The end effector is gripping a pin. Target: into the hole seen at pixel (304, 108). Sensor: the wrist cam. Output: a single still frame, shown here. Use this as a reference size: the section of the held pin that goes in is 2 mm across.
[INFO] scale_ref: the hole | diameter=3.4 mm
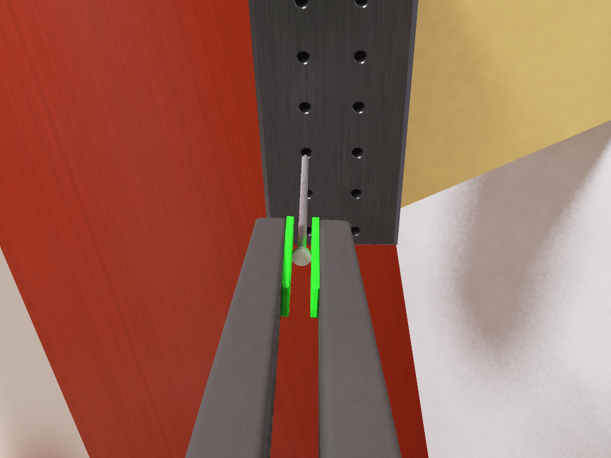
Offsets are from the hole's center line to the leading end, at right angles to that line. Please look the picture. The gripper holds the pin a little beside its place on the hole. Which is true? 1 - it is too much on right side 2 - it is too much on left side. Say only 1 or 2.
1

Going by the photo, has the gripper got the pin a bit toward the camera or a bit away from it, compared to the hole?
A bit away from the camera, 10.8 mm.

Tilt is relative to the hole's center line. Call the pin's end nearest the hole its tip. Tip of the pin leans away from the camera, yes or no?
Yes

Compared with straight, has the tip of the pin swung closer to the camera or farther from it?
farther
